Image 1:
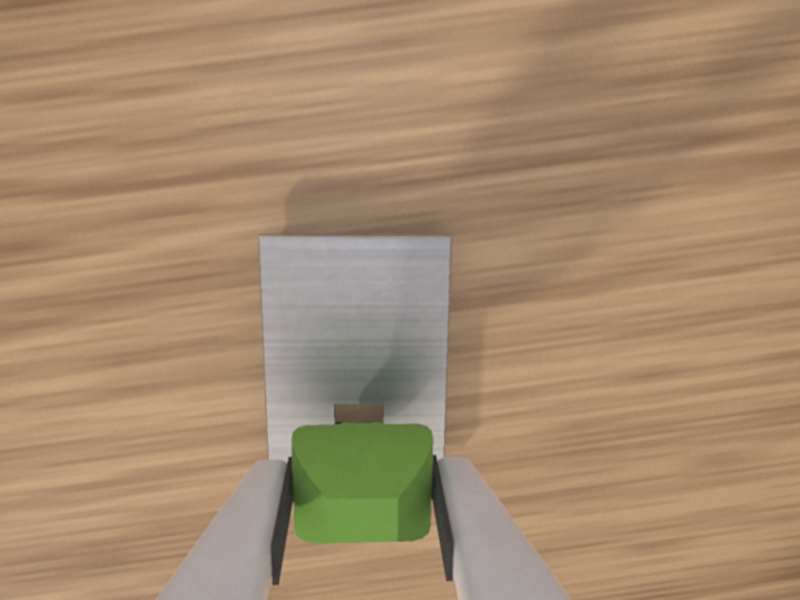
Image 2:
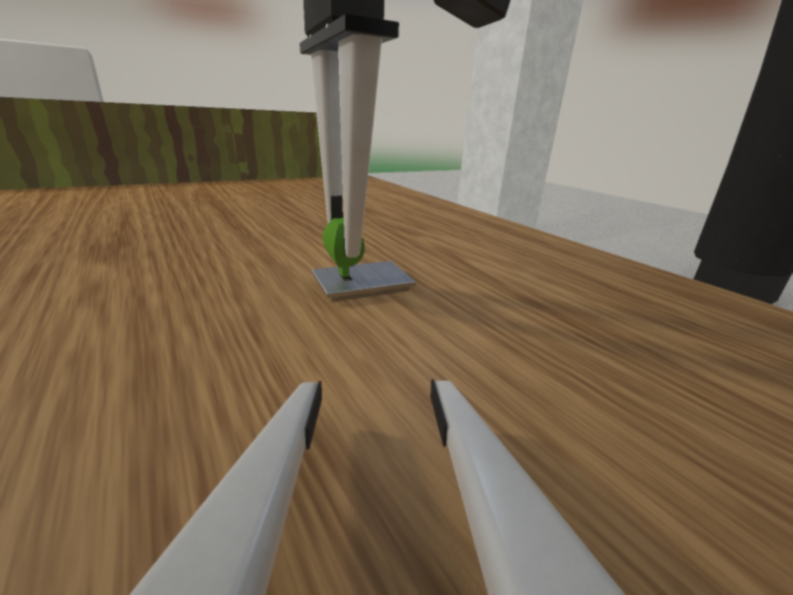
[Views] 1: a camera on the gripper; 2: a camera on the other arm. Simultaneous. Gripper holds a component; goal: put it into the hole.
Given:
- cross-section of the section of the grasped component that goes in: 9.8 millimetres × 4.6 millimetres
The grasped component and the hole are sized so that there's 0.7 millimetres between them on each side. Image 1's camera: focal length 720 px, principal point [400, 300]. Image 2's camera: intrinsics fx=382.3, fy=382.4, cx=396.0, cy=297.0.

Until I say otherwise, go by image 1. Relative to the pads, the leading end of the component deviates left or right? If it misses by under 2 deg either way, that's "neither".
neither
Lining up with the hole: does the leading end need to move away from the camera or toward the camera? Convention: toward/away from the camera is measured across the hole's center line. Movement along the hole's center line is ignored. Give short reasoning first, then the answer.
Image 1: leading end at [362, 430], hole at [359, 416]
Image 2: leading end at [343, 274], hole at [346, 277]
Let g be the gap along the axis, d the offset away from image 1's camera, and s the offset to the right in image 1
s ≈ 0.8 mm
In image 1 it looks 3.2 mm out along the axis: 0.43 g + 0.9 d - 0.01 s = 3.2
In image 2 it looks 2.0 mm out along the axis: 0.92 g - 0.11 d - 0.37 s = 2.0
Solving: g = 2.8 mm, d = 2.2 mm
Final answer: toward
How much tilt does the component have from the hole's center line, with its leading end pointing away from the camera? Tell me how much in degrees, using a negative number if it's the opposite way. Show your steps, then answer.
If it were straight, the component would be seen about 26° from end-on
It's seen about 26° from end-on
Its tail end leans 26 - 26 = 0°
Final answer: 0
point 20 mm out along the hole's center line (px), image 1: [358, 459]
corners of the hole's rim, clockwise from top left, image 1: [334, 404], [383, 403], [383, 427], [334, 428]
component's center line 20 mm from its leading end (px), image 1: [362, 476]
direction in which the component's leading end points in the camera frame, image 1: [-0.05, -0.28, 0.96]
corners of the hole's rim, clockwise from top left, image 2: [339, 274], [348, 273], [353, 280], [344, 281]
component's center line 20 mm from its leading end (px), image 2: [343, 245]
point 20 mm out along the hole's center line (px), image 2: [346, 248]
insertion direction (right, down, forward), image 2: [-0.05, 0.90, 0.43]
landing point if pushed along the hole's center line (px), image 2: [343, 278]
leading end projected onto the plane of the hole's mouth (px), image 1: [362, 424]
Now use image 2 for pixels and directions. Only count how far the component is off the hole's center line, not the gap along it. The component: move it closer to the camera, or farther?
Farther
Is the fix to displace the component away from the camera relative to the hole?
Yes
